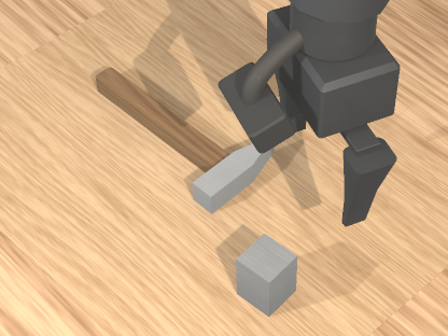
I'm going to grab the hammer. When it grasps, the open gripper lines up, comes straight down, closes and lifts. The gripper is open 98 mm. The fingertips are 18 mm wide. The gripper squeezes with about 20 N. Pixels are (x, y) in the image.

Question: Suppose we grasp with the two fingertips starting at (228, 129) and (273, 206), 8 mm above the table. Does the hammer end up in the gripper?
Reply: Yes
